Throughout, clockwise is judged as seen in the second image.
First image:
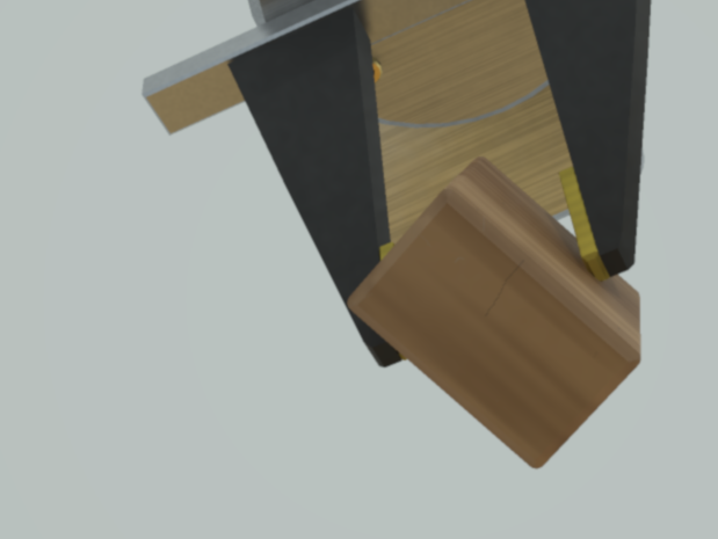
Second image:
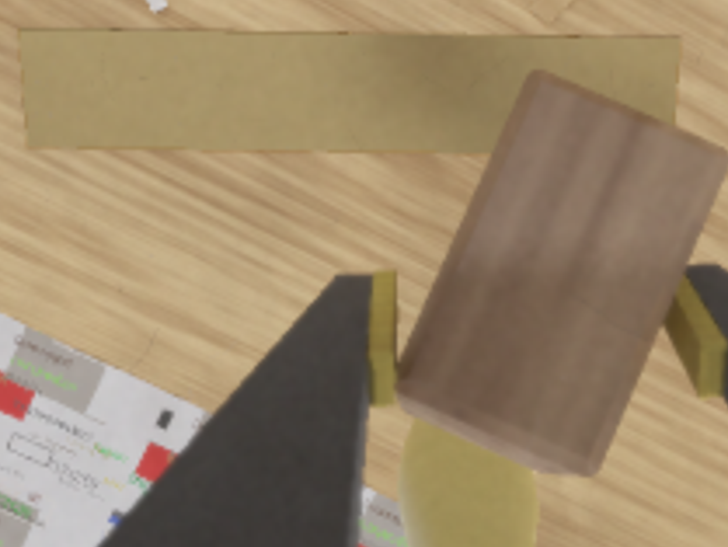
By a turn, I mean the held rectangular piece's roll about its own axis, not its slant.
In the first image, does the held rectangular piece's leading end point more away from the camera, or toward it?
Toward

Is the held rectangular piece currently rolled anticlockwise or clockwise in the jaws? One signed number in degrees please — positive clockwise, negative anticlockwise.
+26
